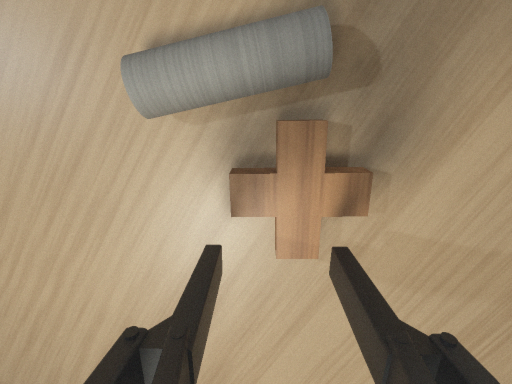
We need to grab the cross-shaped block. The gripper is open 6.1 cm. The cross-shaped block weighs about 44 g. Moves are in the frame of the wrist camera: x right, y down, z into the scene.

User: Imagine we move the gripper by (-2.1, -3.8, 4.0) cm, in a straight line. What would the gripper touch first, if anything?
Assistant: The cross-shaped block

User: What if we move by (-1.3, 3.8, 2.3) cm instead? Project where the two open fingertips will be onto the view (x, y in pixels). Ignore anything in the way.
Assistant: (206, 307) and (299, 308)

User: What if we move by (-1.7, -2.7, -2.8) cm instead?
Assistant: (175, 215) and (309, 217)

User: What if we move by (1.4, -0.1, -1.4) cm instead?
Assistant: (246, 264) and (365, 266)

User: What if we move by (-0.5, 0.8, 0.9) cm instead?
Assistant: (215, 268) and (317, 270)

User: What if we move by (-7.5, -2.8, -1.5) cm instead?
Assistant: (71, 211) and (191, 213)

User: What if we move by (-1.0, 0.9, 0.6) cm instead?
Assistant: (206, 270) and (310, 272)

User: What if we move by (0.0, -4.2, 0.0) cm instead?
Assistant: (222, 185) and (330, 186)

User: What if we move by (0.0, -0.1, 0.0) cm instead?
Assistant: (222, 258) and (330, 259)
